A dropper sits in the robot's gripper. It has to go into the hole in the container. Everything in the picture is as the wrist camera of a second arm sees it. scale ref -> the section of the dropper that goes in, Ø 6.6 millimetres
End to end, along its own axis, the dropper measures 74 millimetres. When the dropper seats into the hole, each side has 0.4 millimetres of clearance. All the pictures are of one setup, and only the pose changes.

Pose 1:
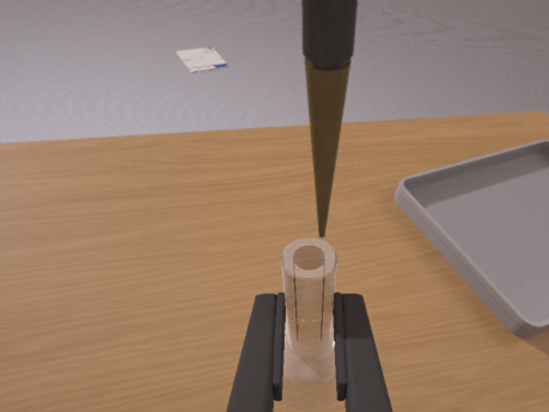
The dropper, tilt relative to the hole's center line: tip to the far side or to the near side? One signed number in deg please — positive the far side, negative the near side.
0
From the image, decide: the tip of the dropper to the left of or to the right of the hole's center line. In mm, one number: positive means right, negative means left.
2.7
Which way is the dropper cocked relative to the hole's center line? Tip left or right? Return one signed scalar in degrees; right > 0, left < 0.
0
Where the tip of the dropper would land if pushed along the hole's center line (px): (321, 260)
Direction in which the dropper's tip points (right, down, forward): [0.00, 0.60, 0.80]

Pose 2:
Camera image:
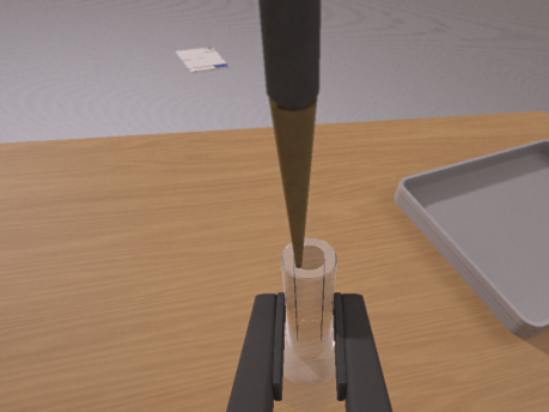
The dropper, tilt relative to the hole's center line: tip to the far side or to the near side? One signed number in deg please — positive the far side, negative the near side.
0
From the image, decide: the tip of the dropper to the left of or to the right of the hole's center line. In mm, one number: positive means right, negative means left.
-2.3
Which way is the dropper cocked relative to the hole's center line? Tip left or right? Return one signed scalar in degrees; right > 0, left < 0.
0
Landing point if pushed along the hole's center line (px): (299, 283)
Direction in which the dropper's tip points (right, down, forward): [0.00, 0.60, 0.80]

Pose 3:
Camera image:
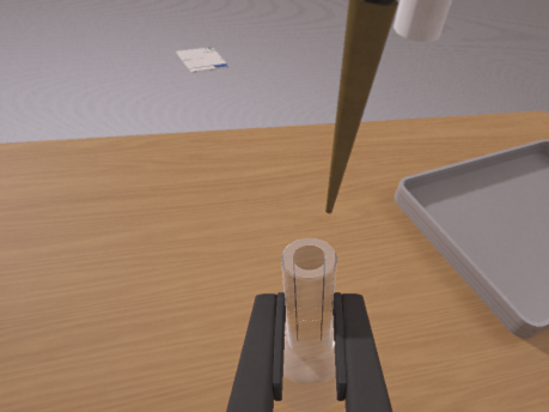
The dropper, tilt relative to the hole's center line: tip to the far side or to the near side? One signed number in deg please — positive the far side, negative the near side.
-5
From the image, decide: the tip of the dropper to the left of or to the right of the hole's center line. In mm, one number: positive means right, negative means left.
3.8
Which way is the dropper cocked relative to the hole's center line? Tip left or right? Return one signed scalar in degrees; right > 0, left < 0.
-8
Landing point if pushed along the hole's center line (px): (326, 262)
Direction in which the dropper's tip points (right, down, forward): [-0.14, 0.67, 0.73]

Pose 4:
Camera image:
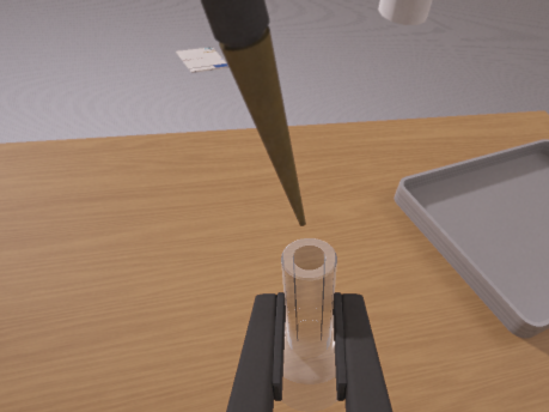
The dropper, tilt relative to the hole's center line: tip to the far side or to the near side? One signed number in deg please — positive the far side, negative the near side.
4
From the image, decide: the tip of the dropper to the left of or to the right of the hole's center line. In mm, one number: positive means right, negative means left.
-1.3
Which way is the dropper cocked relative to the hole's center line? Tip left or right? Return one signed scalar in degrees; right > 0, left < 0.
11
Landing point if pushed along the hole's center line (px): (303, 269)
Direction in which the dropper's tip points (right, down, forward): [0.19, 0.53, 0.83]

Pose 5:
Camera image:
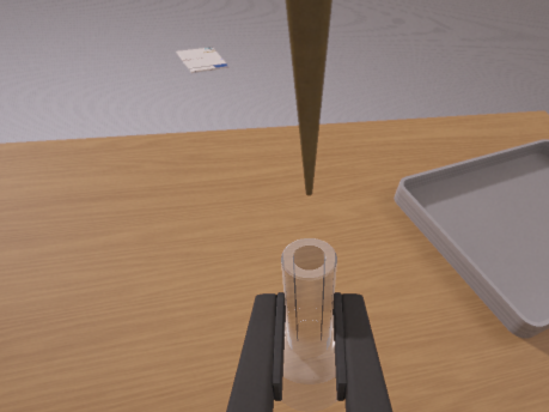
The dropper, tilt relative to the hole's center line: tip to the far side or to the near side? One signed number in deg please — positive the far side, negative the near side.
0
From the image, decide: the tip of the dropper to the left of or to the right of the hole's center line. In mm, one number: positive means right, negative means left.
0.0
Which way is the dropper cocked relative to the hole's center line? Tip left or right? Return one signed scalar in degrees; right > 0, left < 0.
0
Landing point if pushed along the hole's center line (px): (309, 257)
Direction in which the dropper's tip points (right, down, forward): [0.00, 0.60, 0.80]

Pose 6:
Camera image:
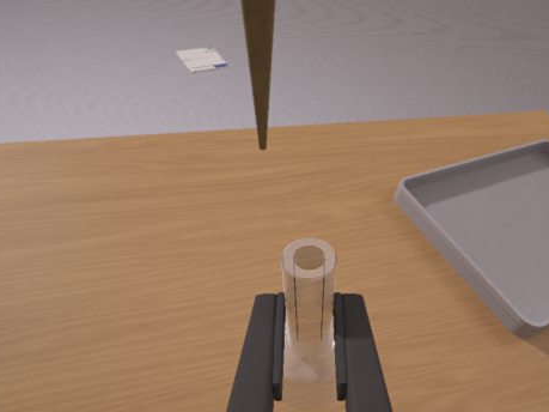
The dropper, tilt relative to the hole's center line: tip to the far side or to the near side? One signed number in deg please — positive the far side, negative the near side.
-1
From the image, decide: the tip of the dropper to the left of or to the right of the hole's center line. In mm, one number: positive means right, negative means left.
-8.0
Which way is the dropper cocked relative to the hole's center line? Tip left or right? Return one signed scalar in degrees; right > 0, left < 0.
-4
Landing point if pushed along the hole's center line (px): (273, 246)
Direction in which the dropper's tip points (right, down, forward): [-0.06, 0.62, 0.78]

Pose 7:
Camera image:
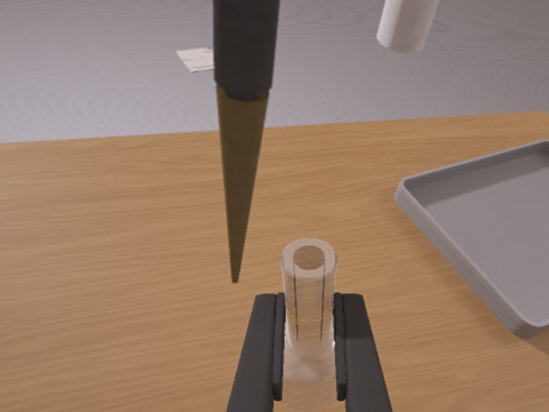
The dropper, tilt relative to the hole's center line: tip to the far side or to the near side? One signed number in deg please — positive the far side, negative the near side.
-4
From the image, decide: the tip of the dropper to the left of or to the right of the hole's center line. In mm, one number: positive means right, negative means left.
-15.4
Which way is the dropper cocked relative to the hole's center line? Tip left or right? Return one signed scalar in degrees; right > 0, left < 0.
-10
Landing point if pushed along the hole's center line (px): (241, 309)
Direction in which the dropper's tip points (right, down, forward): [-0.16, 0.66, 0.73]

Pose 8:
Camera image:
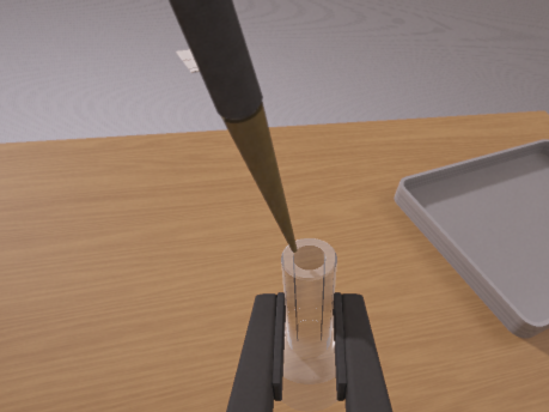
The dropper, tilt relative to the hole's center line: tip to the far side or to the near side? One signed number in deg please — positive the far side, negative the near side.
5
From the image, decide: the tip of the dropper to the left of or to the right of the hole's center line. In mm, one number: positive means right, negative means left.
-3.2
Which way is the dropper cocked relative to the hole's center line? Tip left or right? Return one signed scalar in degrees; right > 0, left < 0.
11
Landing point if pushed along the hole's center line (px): (294, 259)
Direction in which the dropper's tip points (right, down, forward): [0.19, 0.52, 0.83]
